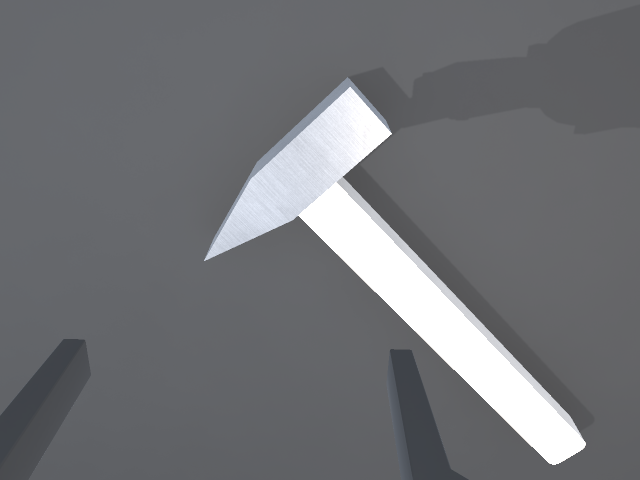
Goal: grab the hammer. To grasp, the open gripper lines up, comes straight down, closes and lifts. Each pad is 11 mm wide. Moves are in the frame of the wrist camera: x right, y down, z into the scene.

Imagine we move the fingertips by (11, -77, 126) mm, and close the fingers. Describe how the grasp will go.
A finger hits the hammer on the way in.

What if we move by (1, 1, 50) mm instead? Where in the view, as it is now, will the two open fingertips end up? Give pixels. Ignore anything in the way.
(154, 330) and (372, 337)
